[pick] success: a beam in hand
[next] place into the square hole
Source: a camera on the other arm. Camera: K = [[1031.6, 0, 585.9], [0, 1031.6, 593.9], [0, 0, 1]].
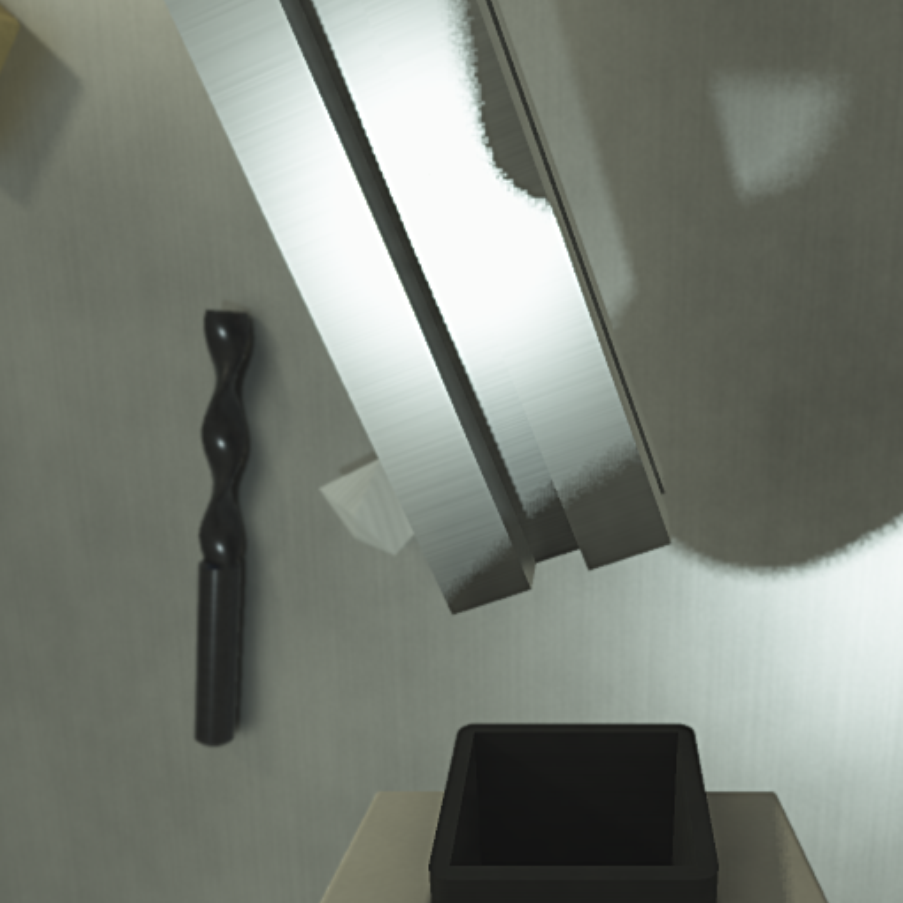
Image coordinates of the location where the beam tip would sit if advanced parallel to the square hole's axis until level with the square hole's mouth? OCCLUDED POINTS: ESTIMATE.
(566, 719)
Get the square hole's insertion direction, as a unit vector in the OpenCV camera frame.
[0.00, 0.91, 0.42]
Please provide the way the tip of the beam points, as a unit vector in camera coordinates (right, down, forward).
[0.35, 0.85, 0.39]
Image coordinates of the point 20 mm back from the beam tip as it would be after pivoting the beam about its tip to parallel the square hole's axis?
(563, 319)
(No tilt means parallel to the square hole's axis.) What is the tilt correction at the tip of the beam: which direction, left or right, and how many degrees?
Left, 20°
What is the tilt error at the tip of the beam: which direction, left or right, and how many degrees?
Right, 20°
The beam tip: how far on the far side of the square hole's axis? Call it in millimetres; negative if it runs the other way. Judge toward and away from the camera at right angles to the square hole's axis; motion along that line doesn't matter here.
13
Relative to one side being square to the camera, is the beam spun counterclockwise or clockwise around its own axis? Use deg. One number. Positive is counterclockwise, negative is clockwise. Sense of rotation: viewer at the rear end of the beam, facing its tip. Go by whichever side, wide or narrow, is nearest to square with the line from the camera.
-11
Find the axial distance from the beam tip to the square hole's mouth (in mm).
20
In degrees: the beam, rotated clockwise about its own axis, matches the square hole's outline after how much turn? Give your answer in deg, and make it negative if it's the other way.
-2
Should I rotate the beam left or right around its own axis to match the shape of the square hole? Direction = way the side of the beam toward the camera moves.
Right
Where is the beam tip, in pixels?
(565, 536)
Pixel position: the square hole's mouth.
(574, 792)
